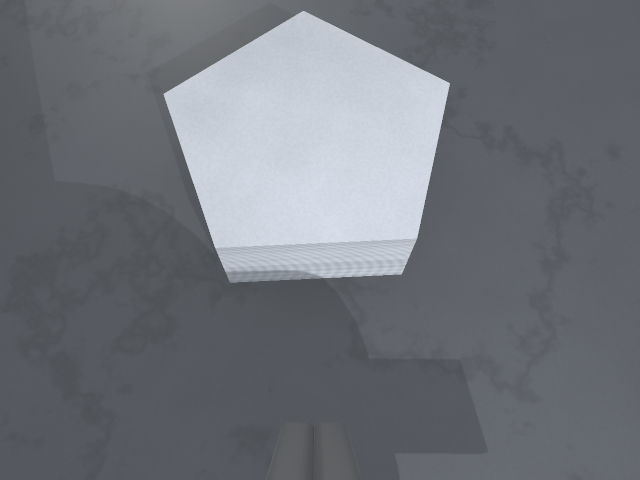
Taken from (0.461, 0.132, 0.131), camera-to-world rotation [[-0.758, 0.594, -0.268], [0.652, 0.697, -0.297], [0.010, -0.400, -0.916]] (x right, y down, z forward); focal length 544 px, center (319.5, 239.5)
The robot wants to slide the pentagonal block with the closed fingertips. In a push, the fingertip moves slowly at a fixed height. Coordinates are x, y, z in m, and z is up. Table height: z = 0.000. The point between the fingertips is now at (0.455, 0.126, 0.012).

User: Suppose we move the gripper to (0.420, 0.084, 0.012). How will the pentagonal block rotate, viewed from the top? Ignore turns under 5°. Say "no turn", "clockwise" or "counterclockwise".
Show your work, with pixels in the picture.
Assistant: The push goes from (314, 436) to (312, 197).
In the picture, it goes mostly up.
The center of mass is at (310, 153).
The push's line passes through the center of mass.
Pushing up, through the center of mass, slides it with almost no turn.
Answer: no turn

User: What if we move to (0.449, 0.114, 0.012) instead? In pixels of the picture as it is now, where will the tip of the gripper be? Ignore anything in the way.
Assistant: (301, 369)

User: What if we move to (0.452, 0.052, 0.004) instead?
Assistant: (141, 201)
